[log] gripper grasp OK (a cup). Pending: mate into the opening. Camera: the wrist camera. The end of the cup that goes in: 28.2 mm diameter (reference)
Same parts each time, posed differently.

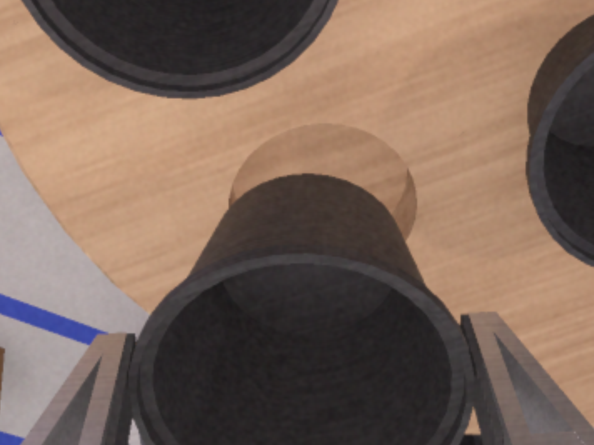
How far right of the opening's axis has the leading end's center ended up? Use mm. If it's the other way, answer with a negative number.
-2.9

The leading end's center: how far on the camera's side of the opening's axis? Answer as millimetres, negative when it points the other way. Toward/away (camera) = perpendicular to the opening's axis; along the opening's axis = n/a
+0.3

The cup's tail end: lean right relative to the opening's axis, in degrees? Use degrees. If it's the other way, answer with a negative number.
-3

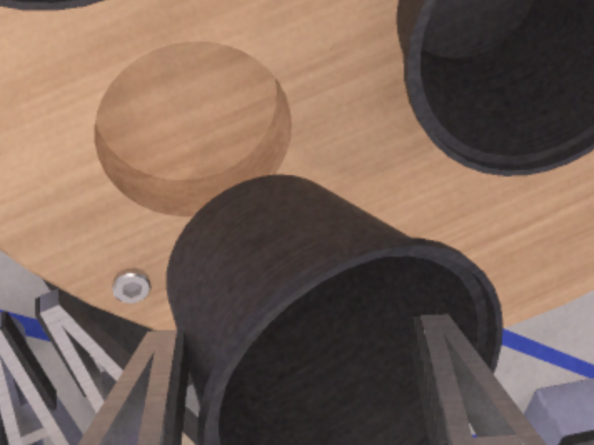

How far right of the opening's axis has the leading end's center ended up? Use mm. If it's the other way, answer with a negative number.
+3.7

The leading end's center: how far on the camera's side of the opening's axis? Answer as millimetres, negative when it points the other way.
-11.8

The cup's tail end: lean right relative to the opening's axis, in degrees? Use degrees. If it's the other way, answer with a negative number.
+13

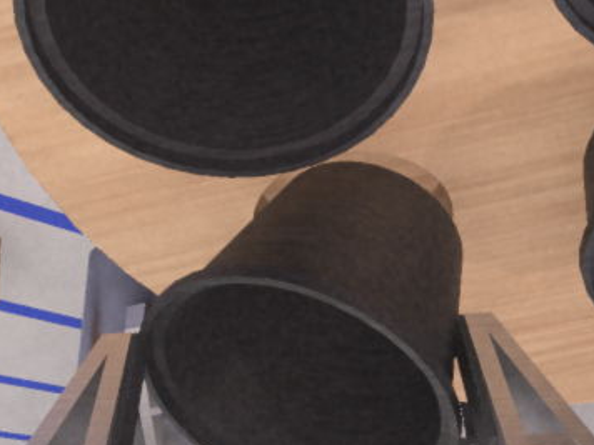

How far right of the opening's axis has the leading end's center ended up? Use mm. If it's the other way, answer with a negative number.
+1.8

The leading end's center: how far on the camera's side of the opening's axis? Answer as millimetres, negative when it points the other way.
+3.1

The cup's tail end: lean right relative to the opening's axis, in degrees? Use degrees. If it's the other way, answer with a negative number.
-20
